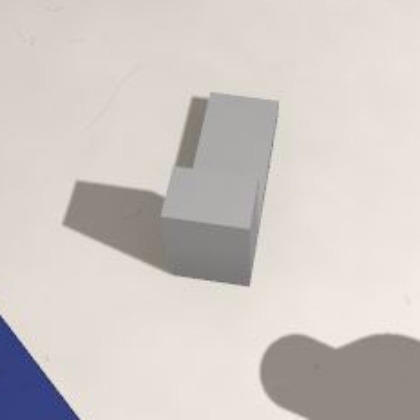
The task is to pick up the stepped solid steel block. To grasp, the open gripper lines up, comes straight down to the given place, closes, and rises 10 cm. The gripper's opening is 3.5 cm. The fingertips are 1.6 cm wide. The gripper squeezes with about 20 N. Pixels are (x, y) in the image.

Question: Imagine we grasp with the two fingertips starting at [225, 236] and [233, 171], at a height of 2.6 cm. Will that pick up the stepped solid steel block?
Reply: No
